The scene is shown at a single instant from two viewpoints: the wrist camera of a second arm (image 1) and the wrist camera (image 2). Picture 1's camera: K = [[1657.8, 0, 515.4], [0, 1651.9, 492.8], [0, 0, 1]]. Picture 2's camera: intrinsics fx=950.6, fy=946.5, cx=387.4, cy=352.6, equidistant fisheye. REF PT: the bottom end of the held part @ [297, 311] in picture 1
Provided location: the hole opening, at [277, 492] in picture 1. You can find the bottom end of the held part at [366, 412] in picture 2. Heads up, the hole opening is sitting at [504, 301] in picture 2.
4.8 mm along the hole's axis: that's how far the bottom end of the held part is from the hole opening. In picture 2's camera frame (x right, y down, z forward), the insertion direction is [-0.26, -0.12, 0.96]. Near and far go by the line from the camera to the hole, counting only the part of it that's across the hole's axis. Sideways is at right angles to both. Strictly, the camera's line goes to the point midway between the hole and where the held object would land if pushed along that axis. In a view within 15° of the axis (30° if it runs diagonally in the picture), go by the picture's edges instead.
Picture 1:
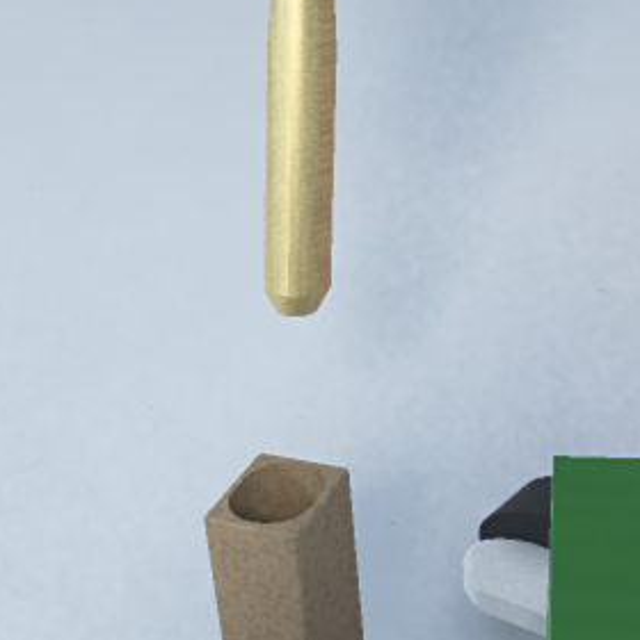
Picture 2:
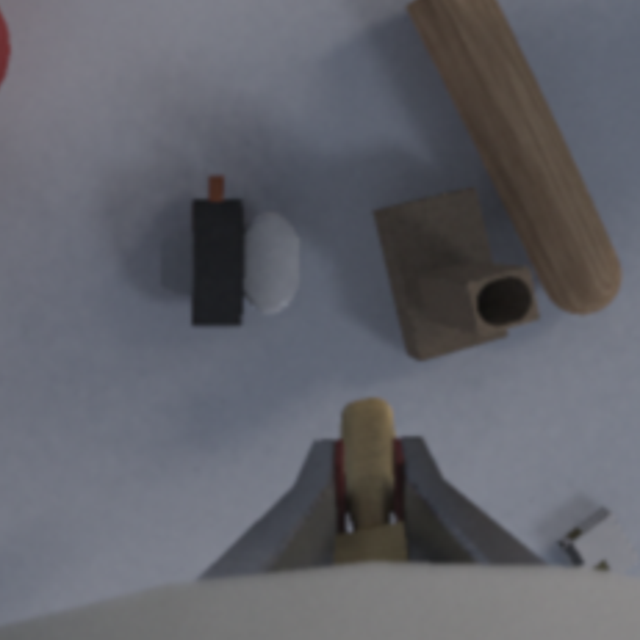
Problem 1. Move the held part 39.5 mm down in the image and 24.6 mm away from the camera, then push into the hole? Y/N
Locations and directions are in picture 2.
No. That move goes the wrong way. Tilt the held part's tail end 8° up in the image and 11° away from the camera, pivoting on its leading end. Move the held part 39.5 mm up in the image and 24.6 mm away from the camera. Then slide it straight in.
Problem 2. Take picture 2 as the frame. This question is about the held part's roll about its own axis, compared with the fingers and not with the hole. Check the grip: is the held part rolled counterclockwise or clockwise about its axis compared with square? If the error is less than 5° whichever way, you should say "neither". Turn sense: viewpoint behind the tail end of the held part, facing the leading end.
Counterclockwise
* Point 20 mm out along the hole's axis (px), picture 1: [263, 370]
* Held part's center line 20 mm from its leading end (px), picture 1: [299, 190]
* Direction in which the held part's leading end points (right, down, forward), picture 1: [-0.07, 0.93, 0.36]
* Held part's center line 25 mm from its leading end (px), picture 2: [367, 439]
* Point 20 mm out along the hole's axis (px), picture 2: [535, 307]
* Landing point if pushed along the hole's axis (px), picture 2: [362, 409]
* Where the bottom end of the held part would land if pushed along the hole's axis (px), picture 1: [299, 336]
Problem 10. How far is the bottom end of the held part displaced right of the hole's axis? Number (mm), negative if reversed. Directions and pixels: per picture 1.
6.0
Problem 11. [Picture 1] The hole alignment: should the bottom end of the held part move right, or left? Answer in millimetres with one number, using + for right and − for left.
-6.0
